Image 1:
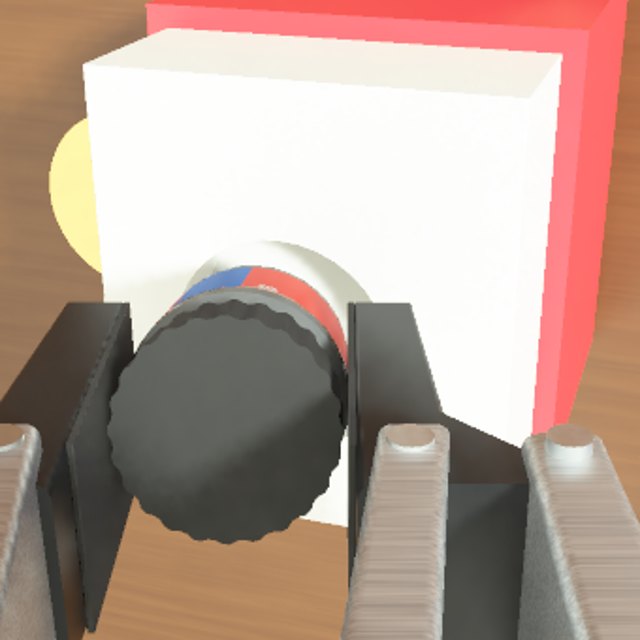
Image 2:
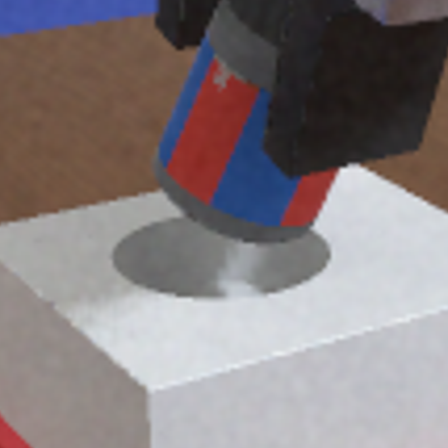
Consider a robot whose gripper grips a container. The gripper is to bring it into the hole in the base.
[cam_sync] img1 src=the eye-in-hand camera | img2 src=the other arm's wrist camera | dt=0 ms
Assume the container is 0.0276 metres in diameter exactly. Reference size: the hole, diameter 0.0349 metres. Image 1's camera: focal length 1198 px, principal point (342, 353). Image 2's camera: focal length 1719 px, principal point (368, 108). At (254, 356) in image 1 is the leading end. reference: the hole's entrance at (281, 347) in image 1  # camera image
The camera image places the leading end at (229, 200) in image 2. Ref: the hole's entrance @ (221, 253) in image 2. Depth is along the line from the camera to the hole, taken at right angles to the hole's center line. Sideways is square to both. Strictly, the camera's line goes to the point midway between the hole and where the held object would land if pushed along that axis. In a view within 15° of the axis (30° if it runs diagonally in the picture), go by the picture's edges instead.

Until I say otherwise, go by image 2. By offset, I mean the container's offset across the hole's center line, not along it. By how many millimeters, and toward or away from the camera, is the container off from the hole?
2.0 mm away from the camera.

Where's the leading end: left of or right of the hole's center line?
Right

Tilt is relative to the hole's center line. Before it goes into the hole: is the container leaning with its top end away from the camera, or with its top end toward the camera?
toward

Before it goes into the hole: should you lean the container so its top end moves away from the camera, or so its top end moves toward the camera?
away

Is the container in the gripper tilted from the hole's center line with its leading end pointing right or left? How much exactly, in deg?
Left, 21.8 deg

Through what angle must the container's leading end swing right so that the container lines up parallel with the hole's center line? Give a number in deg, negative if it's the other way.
21.8
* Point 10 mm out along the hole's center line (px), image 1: (257, 375)
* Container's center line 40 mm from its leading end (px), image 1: (229, 422)
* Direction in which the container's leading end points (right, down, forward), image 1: [0.00, -0.18, 0.98]
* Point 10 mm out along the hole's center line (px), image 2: (221, 195)
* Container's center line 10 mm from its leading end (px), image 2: (252, 148)
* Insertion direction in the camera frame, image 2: [-0.02, 0.95, 0.32]
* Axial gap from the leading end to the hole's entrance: 0.82 cm
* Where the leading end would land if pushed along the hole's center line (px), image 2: (230, 248)
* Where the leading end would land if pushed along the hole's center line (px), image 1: (274, 334)
